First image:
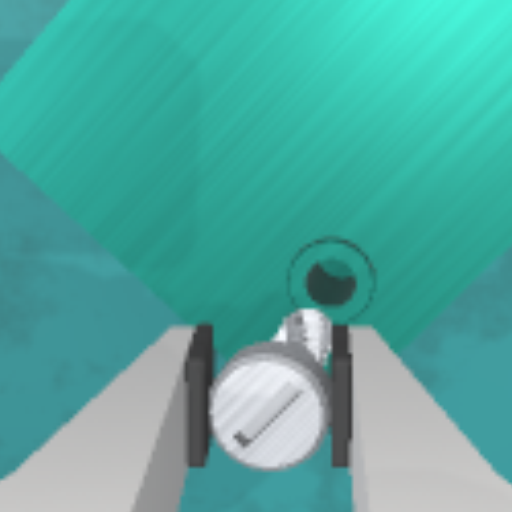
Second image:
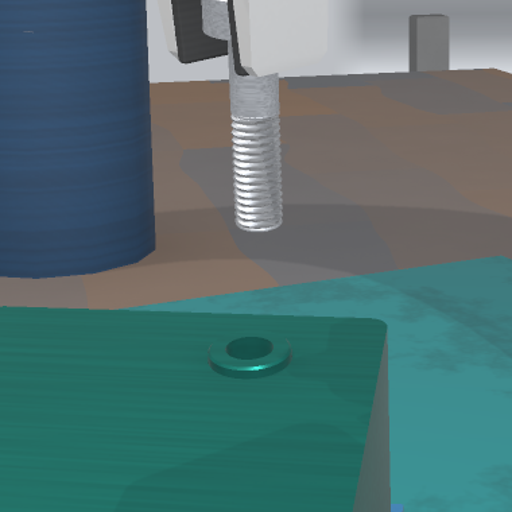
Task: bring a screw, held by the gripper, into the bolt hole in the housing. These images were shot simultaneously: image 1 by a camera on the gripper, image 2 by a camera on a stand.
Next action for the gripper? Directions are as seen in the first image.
Shift the screw 1.4 mm right and 2.5 mm up in the image. Then slide it straight in.
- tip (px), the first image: (308, 332)
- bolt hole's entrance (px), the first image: (330, 283)
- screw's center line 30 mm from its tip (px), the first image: (278, 391)
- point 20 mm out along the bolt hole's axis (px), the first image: (319, 312)
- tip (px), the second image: (259, 223)
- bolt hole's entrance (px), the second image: (249, 348)
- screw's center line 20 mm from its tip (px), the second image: (254, 108)
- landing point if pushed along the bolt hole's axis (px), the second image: (266, 346)
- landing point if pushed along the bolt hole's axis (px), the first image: (321, 297)
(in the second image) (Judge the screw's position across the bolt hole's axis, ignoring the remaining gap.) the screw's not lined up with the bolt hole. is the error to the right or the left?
to the right
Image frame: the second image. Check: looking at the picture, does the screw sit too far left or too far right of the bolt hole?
Too far right
